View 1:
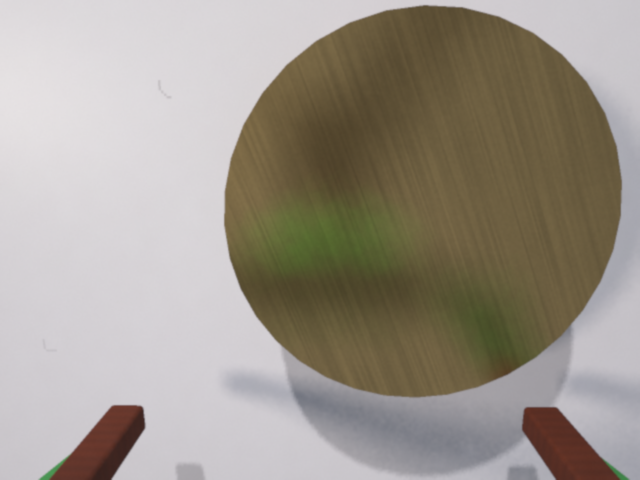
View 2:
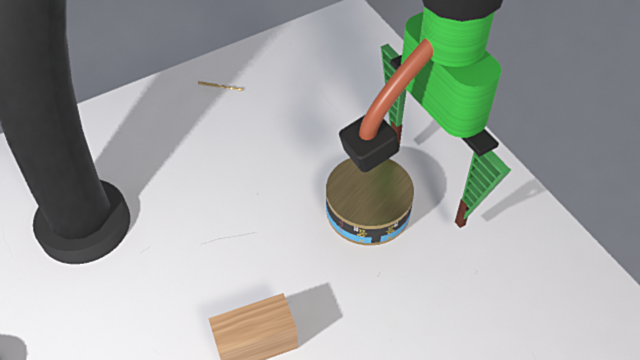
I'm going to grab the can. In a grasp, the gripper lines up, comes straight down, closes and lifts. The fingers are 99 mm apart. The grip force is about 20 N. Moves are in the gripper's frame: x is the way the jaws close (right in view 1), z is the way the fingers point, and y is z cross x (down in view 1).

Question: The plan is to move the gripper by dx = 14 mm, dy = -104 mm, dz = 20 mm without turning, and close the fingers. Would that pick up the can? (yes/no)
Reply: no

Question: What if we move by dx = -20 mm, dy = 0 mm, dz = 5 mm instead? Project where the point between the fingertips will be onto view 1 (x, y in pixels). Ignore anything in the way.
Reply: [257, 406]
